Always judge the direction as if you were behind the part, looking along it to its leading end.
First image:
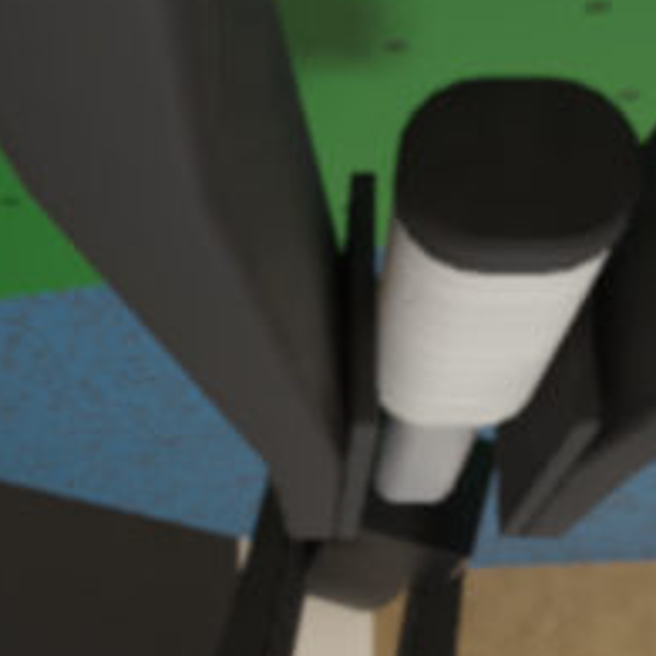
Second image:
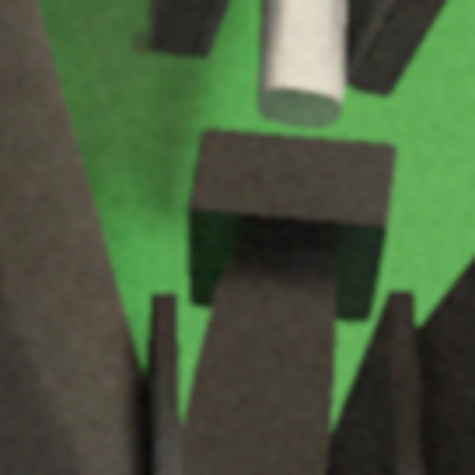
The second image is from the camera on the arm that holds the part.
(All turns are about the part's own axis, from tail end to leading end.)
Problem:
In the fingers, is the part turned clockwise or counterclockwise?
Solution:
counterclockwise

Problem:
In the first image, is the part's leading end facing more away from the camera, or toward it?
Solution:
toward

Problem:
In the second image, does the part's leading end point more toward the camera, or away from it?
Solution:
away
